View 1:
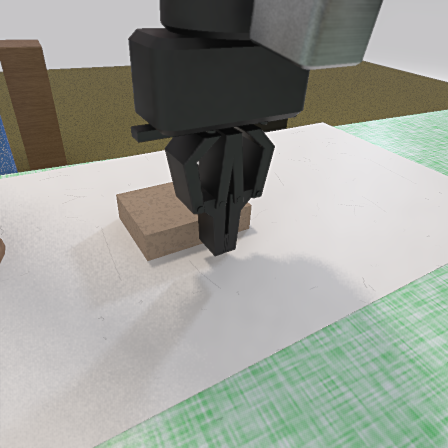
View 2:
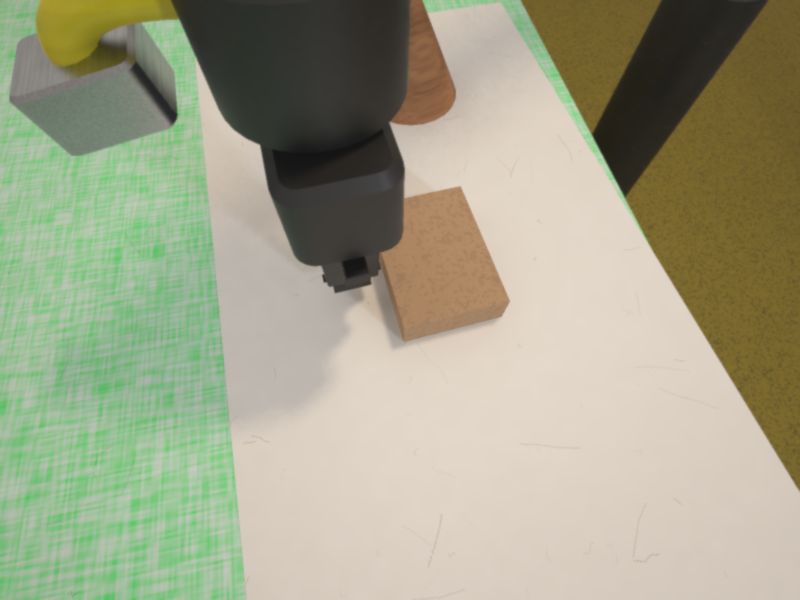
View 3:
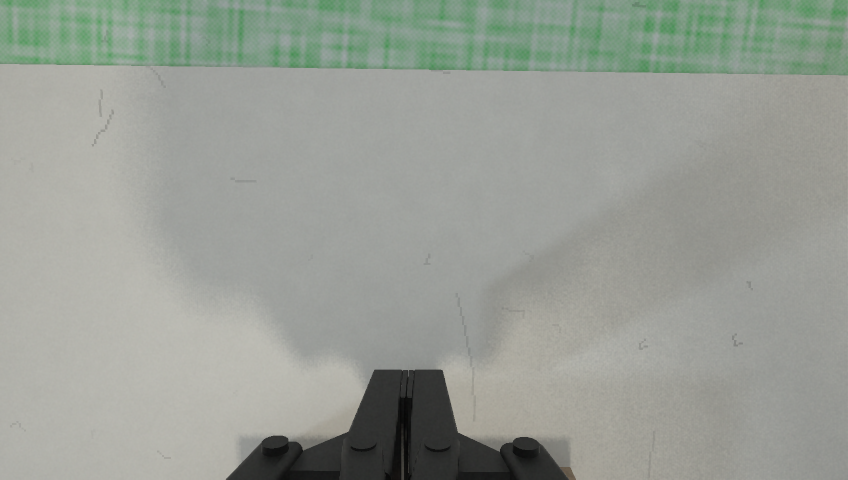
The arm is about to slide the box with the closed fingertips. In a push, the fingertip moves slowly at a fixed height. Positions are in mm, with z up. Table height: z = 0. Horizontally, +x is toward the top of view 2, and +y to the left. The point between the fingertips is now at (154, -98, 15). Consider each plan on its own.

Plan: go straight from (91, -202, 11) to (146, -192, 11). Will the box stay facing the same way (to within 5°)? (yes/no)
no

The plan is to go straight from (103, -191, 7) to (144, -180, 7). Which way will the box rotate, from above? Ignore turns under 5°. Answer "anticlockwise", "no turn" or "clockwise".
anticlockwise

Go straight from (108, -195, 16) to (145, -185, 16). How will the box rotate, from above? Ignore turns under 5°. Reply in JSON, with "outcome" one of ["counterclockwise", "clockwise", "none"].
{"outcome": "counterclockwise"}

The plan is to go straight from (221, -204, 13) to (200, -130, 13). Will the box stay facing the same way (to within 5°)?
No.
